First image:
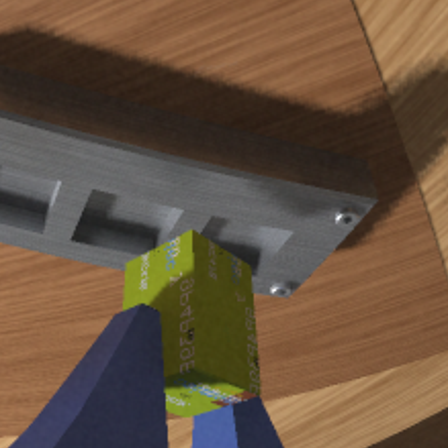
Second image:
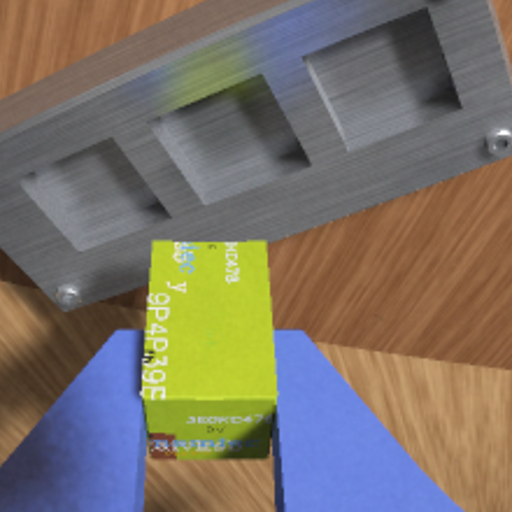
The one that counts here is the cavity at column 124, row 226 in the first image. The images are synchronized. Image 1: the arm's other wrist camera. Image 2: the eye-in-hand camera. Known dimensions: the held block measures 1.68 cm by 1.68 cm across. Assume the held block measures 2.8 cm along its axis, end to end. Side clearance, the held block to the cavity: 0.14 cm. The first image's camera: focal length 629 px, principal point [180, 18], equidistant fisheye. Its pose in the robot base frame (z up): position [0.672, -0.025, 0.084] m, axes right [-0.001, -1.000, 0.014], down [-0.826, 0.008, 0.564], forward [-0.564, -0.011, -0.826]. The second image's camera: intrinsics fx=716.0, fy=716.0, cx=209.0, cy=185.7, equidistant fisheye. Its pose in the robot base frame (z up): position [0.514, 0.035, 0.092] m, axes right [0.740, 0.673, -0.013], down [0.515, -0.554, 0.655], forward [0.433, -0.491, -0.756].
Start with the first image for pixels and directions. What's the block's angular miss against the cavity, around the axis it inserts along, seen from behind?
27 degrees clockwise
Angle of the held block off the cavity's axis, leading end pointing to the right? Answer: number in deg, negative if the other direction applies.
1
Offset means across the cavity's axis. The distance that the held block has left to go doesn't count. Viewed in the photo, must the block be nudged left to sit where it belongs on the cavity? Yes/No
Yes
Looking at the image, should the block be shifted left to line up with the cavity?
Yes
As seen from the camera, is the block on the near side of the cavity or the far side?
near
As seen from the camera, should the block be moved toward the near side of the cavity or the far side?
far
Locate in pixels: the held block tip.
[188, 263]
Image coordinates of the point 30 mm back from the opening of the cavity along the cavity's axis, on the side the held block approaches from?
[118, 350]
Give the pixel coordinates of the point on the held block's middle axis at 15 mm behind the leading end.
[189, 332]
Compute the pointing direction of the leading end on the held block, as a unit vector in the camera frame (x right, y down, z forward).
[0.00, -0.56, 0.83]
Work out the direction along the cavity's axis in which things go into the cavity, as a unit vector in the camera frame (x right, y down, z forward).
[-0.01, -0.56, 0.83]
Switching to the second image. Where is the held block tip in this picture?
[209, 277]
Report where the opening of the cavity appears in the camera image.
[231, 144]
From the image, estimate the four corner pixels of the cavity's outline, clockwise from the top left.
[146, 121], [261, 73], [312, 165], [205, 205]
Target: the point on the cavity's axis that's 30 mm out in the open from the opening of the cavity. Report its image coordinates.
[233, 288]
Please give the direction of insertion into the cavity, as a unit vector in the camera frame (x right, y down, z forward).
[0.01, -0.65, 0.76]
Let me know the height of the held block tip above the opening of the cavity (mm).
14.8
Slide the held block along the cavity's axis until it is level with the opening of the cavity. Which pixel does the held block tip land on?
[210, 213]
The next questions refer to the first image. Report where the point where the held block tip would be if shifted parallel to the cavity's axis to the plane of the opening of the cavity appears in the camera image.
[186, 204]
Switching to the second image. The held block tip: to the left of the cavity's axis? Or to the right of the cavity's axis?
Left
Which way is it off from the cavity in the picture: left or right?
Left
